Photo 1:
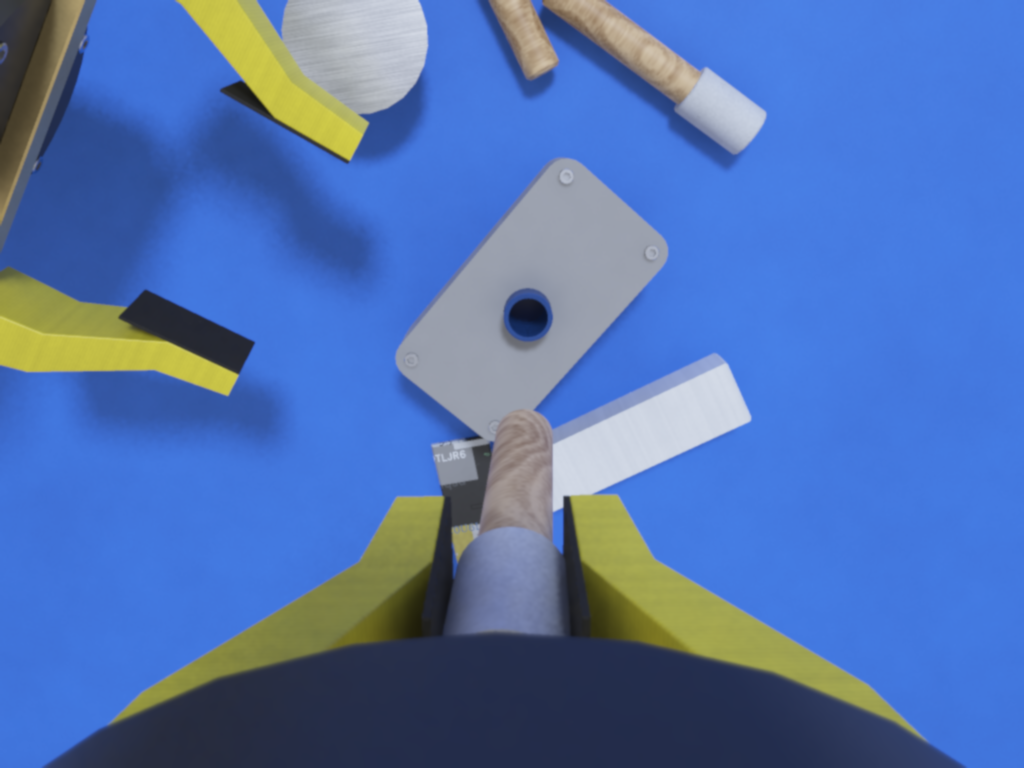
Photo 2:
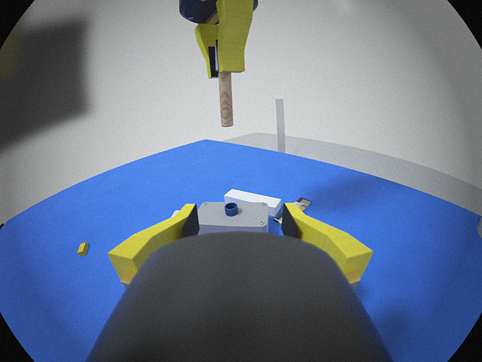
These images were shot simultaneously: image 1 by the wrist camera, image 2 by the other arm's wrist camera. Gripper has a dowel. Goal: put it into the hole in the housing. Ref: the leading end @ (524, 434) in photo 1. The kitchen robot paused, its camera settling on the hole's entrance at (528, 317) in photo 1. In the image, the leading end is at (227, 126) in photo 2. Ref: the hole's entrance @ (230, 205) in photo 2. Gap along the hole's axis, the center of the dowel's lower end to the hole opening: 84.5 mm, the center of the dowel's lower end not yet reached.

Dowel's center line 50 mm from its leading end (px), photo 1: (513, 567)
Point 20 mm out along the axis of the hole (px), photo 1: (529, 332)
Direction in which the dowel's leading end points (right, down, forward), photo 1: [0.05, -0.32, 0.95]
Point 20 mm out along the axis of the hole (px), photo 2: (228, 189)
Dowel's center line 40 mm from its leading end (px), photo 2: (225, 83)
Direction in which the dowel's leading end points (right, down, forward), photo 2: [0.03, 0.90, 0.44]
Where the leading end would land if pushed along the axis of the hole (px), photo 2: (236, 204)
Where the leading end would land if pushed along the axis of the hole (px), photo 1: (519, 338)
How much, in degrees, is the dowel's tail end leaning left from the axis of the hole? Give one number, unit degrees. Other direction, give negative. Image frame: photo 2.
-3
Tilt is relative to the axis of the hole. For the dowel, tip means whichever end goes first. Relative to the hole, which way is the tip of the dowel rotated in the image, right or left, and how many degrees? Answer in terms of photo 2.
Left, 3 degrees
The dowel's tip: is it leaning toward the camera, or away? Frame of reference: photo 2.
away
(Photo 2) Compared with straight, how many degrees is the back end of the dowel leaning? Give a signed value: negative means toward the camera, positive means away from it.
-2°
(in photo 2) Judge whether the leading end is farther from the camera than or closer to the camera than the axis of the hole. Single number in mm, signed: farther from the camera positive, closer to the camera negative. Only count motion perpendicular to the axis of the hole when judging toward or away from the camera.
+0.4
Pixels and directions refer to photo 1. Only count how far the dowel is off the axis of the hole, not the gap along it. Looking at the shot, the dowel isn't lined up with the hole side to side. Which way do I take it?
Right
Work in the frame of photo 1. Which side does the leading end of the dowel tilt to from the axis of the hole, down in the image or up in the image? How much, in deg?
Up, 2°
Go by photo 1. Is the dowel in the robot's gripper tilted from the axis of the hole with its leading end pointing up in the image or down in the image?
Up
